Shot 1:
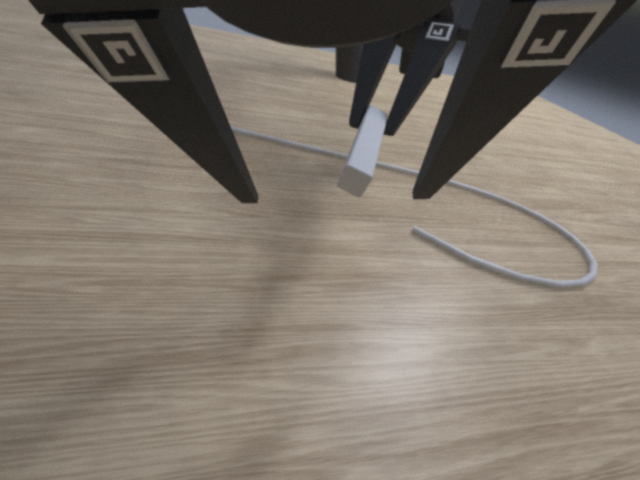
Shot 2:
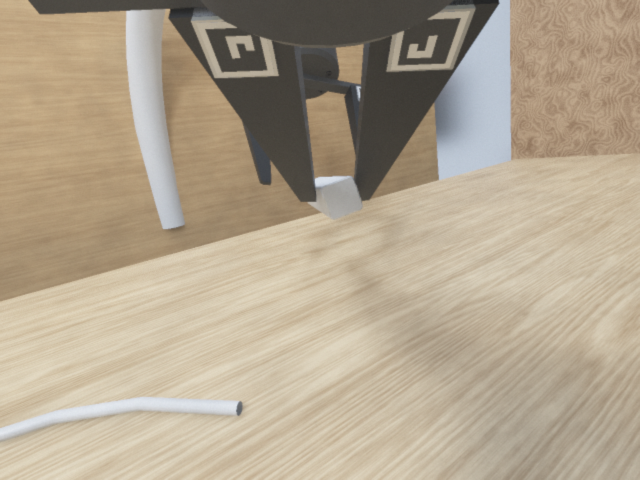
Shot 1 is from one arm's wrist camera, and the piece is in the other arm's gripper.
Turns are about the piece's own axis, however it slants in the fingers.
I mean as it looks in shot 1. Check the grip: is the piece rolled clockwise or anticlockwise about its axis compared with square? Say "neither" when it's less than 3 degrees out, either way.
Clockwise

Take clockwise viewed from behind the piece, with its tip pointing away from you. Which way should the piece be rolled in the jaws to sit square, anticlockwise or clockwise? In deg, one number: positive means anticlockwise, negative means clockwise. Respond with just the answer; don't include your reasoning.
-19
